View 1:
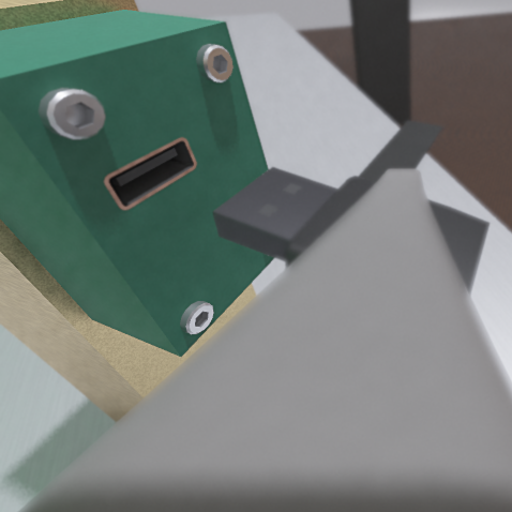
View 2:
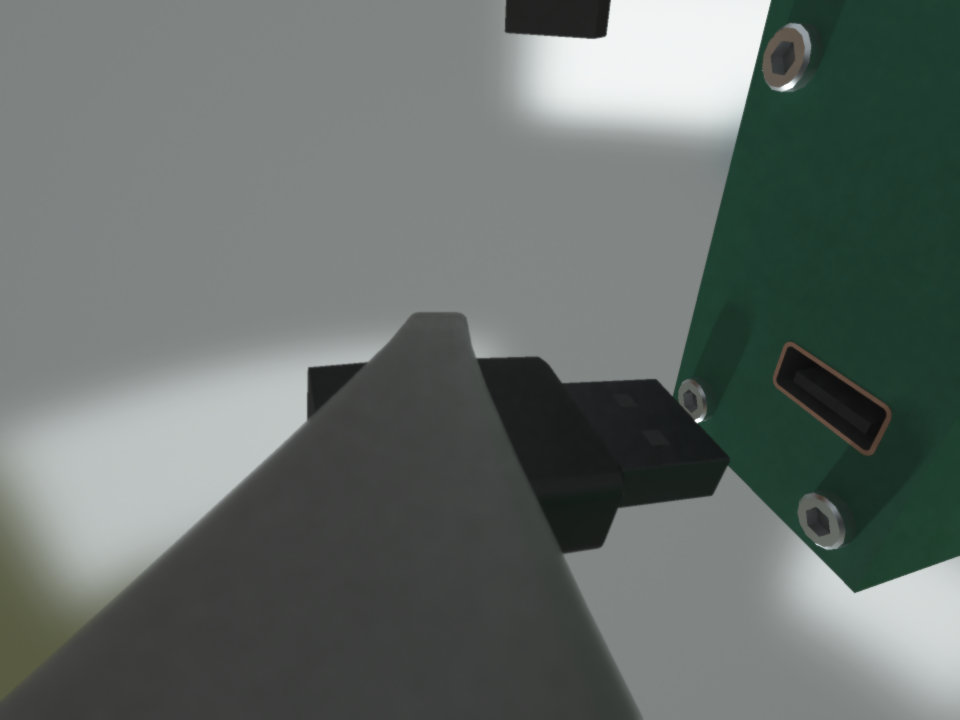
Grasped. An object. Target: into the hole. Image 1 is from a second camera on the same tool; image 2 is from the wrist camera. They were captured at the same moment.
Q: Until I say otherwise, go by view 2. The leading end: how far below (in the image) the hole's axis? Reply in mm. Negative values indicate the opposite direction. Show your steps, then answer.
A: Leading end at [683, 433], hole at [826, 395]
Gap along the axis ≈ 17.9 mm
Pushed straight in, it lands at [831, 399]
Its miss has a component of 5.3 px toward the bottom of the picture
Scale that way ≈ 9.98 px/mm
Offset = 5.3 / 9.98 = 0.5 mm
Answer: 0.5

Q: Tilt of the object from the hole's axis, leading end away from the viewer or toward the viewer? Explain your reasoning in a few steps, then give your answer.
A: If it were straight, the object would be seen about 56° from end-on
It's seen about 52° from end-on
Its rear end leans 56 - 52 = 4° toward the viewer, so its leading end points away from the viewer
Answer: Away

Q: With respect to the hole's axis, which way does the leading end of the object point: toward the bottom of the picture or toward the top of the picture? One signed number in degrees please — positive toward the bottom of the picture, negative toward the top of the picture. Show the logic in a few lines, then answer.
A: Leading end at [683, 433]
10 mm back along its center line: [589, 441]
If it were straight, that would be at [588, 455]
The difference has a component of 13.2 px toward the top of the picture
At about 11.53 px/mm, that's 13.2 / 11.53 = 1.1 mm
Its rear end leans asin(1.1 / 10) = 6° that way, so its leading end points toward the bottom of the picture
Answer: 6

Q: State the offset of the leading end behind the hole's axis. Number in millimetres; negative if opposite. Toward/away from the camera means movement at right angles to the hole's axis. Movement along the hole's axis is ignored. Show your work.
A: View 2: leading end at [683, 433], hole at [826, 395]
View 1: leading end at [246, 198], hole at [155, 171]
Let g be the gap along the axis, d the offset away from view 2's camera, and s the offset downward in view 2
s ≈ 0.5 mm
In view 2 it looks 12.2 mm out along the axis: 0.7 g + 0.71 d = 12.2
In view 1 it looks 0.5 mm across the axis (down is positive): -1.0 d + 0.02 s = 0.5
Solving: g = 17.9 mm, d = -0.5 mm
Answer: -0.5

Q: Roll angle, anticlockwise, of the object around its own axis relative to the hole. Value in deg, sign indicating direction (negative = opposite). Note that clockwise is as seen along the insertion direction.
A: -1
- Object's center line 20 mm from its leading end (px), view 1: [376, 245]
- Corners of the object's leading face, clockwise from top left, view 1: [210, 211], [272, 165], [275, 189], [217, 237]
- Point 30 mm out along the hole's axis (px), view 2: [562, 454]
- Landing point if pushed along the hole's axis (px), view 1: [151, 173]

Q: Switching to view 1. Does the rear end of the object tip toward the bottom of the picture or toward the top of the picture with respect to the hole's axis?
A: Down

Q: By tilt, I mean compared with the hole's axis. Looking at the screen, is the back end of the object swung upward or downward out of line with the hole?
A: downward

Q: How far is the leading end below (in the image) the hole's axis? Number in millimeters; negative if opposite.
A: 0.5

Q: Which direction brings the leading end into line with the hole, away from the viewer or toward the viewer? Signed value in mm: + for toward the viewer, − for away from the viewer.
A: -0.5

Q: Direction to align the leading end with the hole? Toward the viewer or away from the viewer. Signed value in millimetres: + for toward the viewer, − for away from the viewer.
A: -0.5
